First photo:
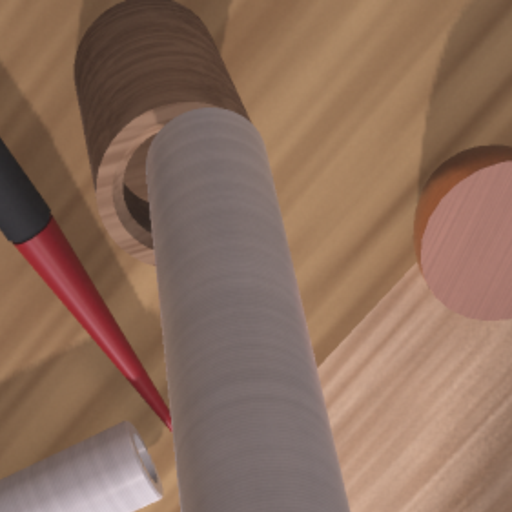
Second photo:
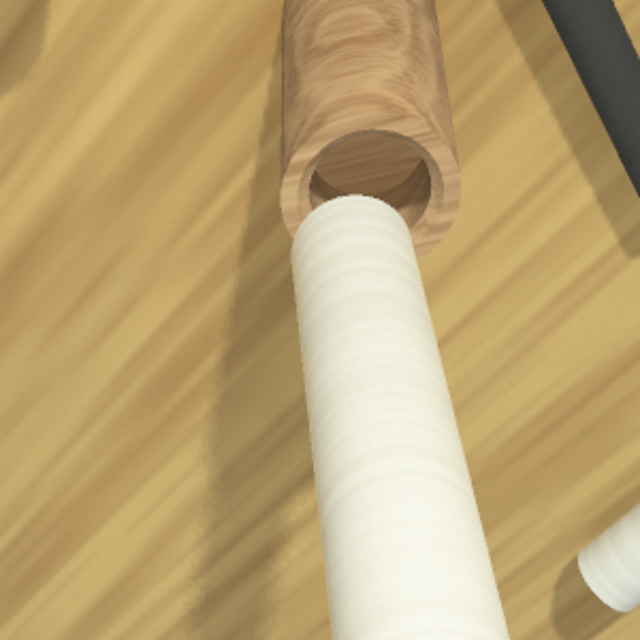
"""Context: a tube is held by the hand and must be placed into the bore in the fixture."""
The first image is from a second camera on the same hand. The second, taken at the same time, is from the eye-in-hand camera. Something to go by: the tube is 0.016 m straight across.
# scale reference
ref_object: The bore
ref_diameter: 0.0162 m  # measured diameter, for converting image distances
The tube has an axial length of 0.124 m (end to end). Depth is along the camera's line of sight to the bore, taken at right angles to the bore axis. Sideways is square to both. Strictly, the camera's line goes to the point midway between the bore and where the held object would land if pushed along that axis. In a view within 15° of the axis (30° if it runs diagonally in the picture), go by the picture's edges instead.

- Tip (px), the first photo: (206,164)
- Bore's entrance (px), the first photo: (182,188)
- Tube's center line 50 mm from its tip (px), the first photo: (242,381)
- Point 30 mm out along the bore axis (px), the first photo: (211,278)
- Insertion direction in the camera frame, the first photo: [-0.04, -0.55, 0.83]
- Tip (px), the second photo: (351,252)
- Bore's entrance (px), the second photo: (370,197)
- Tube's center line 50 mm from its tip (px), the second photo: (387,460)
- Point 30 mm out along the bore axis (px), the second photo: (379,331)
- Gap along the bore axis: 5.2 mm
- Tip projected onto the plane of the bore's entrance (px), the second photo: (350,231)
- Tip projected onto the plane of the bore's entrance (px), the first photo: (201,150)
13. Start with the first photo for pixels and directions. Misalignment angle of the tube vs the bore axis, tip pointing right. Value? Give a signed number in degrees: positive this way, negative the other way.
5
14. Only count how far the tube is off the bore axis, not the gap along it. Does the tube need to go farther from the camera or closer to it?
Farther from the camera, by 4.0 mm.
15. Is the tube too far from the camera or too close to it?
Too close to the camera, by 4.0 mm.
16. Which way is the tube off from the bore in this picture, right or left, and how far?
Right, 3.9 mm
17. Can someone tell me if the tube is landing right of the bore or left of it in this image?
It's landing right of it.
